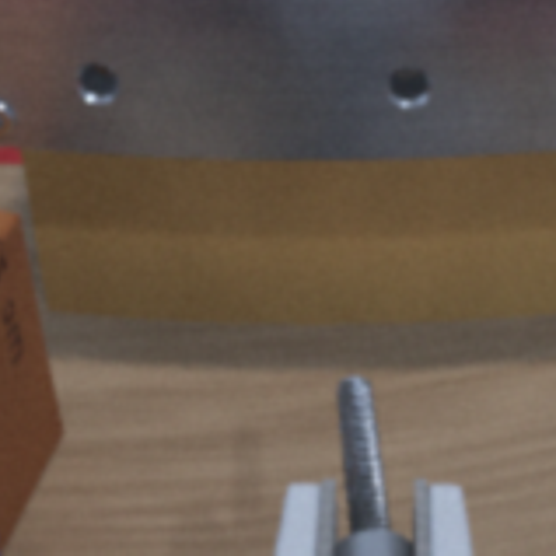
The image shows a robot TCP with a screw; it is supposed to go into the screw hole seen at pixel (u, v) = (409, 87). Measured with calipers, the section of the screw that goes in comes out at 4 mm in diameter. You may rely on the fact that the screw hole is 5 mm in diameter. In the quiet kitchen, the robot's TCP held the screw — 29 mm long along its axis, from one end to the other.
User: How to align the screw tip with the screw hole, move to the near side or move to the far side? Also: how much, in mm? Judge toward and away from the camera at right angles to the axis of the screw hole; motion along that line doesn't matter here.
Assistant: 21 mm to the near side

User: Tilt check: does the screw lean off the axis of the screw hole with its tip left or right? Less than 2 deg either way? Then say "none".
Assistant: Left

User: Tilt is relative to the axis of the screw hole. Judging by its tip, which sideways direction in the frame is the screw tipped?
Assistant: Left

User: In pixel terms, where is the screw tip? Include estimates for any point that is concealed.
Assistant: (354, 386)

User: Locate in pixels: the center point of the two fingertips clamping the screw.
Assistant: (375, 512)

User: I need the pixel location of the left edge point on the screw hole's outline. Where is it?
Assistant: (389, 87)

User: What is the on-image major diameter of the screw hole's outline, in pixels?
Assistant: 39

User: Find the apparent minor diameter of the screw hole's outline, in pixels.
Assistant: 32

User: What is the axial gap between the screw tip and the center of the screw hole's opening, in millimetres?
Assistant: 34

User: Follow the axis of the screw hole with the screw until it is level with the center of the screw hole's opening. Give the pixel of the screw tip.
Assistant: (353, 220)

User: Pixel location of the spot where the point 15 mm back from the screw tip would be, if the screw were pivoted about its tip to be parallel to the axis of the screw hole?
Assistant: (354, 480)

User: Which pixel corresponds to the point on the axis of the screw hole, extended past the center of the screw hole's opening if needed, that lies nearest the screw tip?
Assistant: (423, 241)
